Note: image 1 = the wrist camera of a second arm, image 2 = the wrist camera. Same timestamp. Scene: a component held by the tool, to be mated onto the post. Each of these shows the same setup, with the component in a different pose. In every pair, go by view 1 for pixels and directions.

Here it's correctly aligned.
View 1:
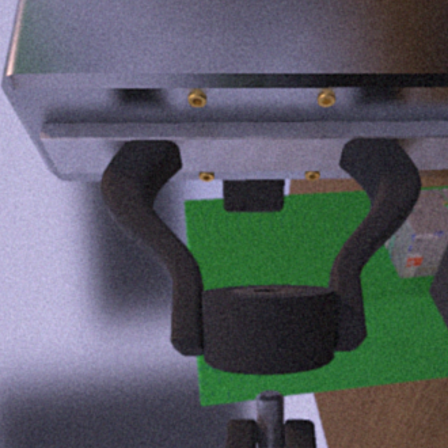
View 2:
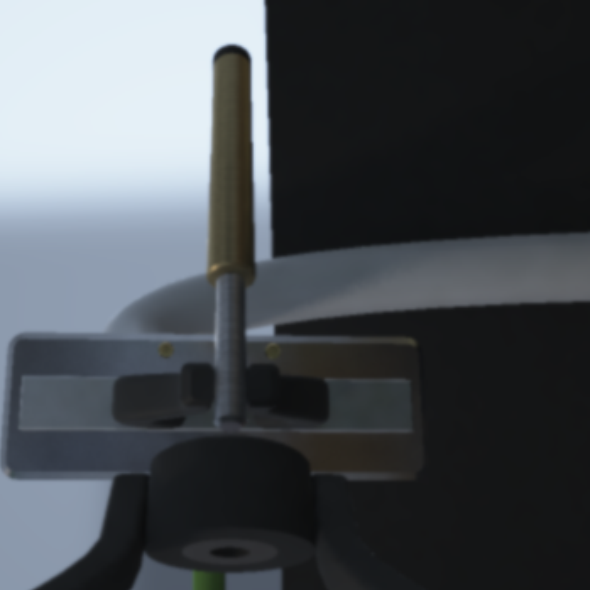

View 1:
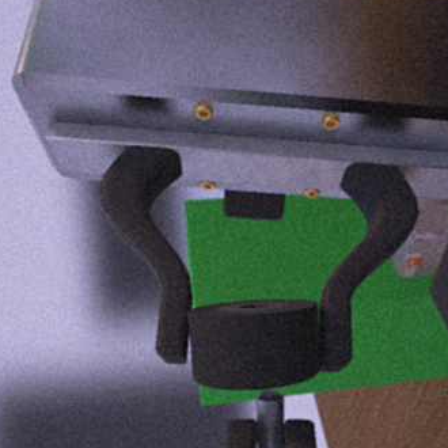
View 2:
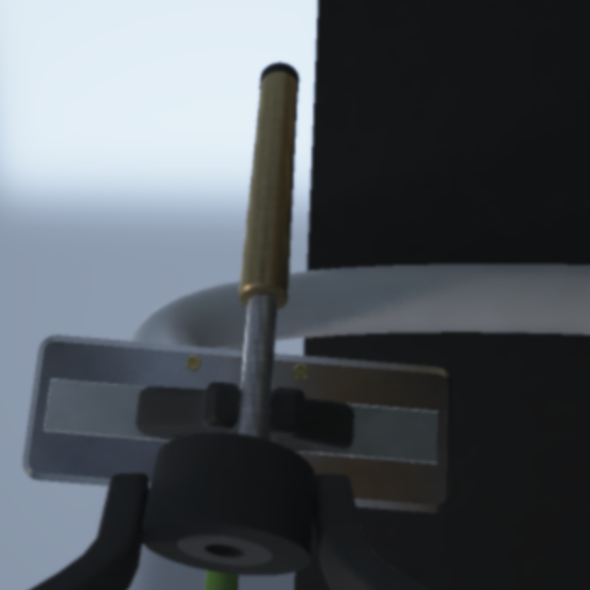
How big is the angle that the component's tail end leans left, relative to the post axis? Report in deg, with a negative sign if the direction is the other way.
2

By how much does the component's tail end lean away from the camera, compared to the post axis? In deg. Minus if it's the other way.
1
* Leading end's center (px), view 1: (257, 374)
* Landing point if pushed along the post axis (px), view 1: (257, 391)
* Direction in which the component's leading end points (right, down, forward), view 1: [0.06, 1.00, 0.07]

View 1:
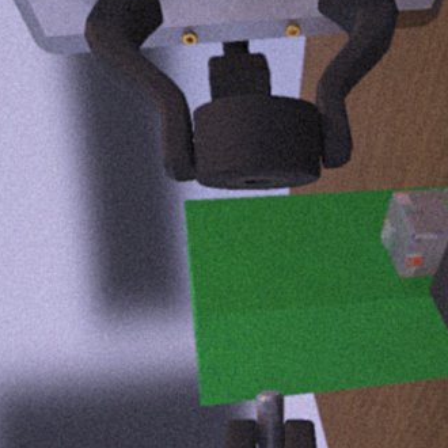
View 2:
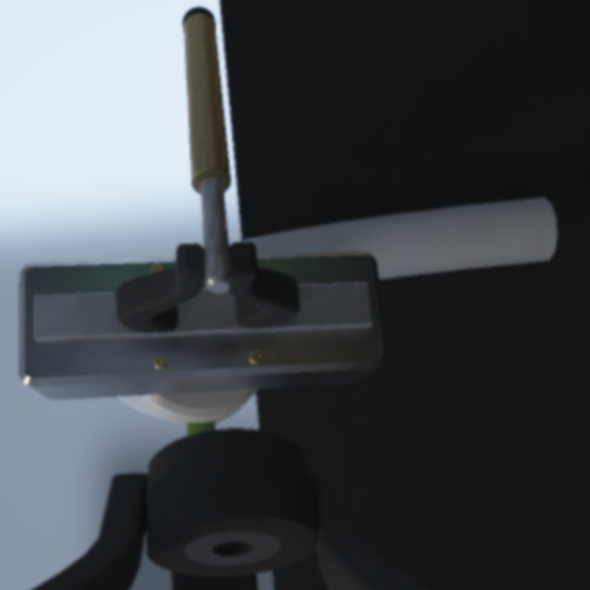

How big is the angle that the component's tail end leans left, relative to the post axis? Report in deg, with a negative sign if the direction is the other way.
1

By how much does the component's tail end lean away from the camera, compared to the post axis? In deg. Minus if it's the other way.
3
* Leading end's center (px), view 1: (258, 181)
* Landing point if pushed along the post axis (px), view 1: (262, 383)
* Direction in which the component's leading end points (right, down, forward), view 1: [0.03, 1.00, 0.04]
